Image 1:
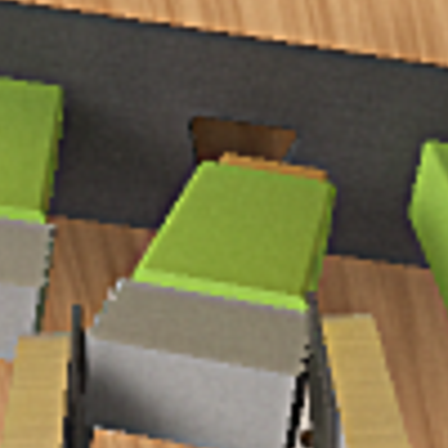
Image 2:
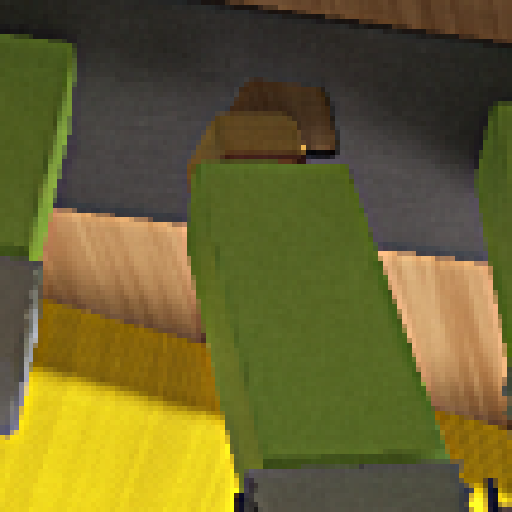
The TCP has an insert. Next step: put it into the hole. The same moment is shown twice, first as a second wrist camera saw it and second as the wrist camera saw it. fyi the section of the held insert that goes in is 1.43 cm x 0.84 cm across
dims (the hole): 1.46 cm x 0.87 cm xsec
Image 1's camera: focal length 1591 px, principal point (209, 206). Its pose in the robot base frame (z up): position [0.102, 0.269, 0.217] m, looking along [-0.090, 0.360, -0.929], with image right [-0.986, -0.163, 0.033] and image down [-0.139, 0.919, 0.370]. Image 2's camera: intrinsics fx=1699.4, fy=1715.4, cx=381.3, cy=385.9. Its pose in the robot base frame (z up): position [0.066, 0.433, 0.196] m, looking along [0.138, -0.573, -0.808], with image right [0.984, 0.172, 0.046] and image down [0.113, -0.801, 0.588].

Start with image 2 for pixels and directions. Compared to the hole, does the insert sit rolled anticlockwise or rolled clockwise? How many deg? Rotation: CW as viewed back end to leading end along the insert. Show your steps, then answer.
Across its leading end, its midline runs from (190, 143) to (306, 144)
Matched to the hole, that would run from (191, 141) to (305, 146)
So it's rolled about 2° anticlockwise
Answer: 2 degrees anticlockwise
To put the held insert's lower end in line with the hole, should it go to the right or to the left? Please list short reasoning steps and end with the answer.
Leading end at (249, 144), hole at (281, 118)
Gap along the axis ≈ 9.7 mm
Pushed straight in, it lands at (250, 105)
Its miss has a component of 30.9 px to the left
Scale that way ≈ 8.39 px/mm
Offset = 30.9 / 8.39 = 3.7 mm
Answer: right
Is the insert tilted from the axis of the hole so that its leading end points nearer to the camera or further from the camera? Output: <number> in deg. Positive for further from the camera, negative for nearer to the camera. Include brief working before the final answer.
If it were straight, the insert would be seen about 28° from end-on
It's seen about 35° from end-on
Its back end leans 35 - 28 = 7° further from the camera, so its leading end points nearer to the camera
Answer: -7
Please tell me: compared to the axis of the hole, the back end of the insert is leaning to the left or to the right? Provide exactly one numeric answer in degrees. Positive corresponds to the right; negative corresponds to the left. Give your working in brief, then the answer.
Leading end at (249, 144)
50 mm back along its center line: (334, 447)
If it were straight, that would be at (239, 407)
The difference has a component of 95.8 px to the right
At about 10.88 px/mm, that's 95.8 / 10.88 = 8.8 mm
Its back end leans asin(8.8 / 50) = 10° that way, so its leading end points to the left
Answer: 10
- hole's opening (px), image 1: (240, 154)
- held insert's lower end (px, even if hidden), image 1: (271, 191)
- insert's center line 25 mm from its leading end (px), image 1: (249, 245)
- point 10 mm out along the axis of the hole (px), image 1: (244, 180)
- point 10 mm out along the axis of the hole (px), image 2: (280, 158)
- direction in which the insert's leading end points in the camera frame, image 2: [-0.21, -0.66, 0.72]
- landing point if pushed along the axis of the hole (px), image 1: (266, 166)
